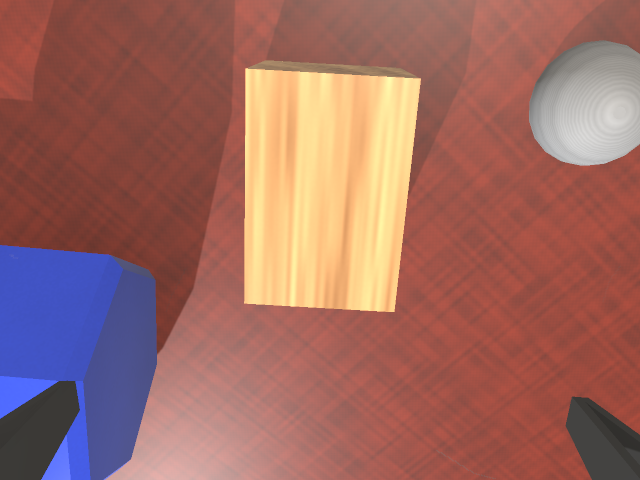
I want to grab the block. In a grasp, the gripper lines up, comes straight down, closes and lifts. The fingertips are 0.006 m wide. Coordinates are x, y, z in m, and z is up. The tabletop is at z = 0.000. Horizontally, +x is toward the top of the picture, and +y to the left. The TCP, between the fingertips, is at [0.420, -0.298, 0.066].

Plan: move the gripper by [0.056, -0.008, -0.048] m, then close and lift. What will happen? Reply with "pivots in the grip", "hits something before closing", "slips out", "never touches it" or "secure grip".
secure grip

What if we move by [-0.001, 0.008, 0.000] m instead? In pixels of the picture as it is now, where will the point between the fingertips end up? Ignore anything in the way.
[278, 407]

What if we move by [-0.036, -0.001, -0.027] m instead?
[326, 452]

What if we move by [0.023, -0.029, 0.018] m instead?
[528, 350]

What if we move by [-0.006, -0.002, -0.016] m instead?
[331, 379]
